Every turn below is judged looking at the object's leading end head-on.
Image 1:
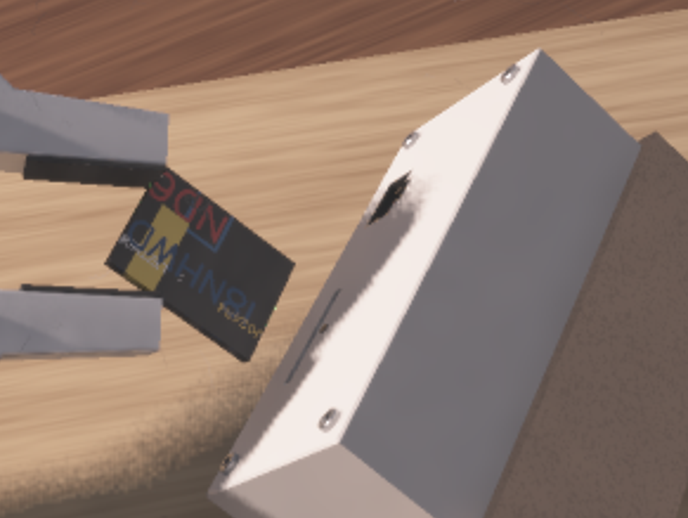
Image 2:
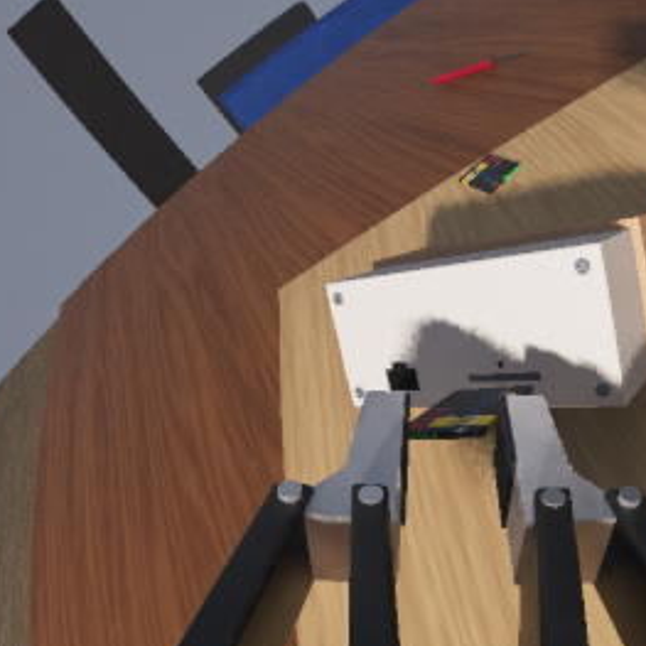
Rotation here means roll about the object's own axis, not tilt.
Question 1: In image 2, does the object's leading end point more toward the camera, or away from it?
away
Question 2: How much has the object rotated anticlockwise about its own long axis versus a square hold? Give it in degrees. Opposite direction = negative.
-17
